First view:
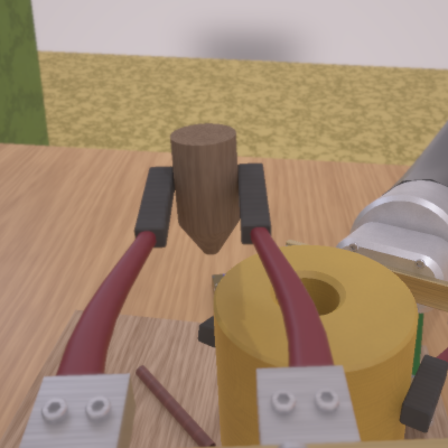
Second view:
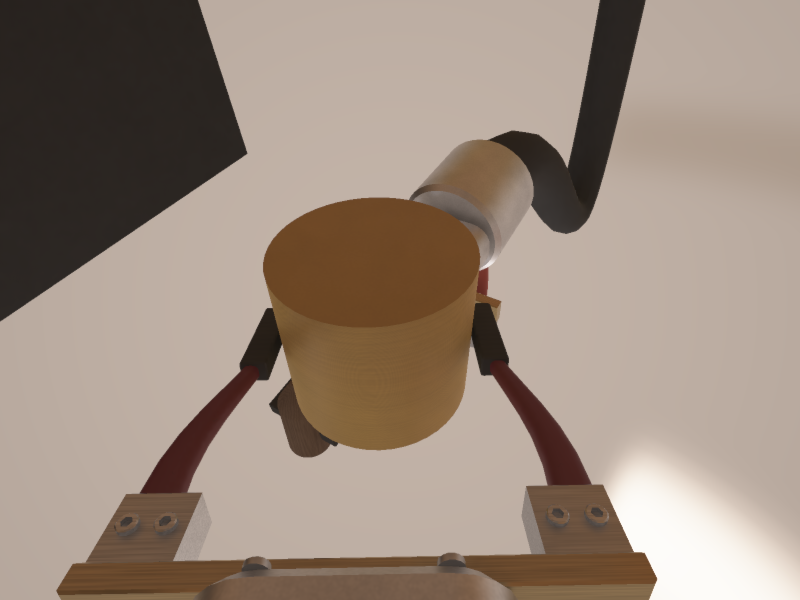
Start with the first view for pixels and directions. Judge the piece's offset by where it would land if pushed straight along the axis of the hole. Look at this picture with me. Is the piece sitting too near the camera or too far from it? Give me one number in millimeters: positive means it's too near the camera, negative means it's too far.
-9.6 mm
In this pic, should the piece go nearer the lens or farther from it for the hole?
Nearer
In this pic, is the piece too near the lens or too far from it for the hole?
Too far
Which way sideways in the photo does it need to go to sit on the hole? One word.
right
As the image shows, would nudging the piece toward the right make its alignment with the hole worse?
No
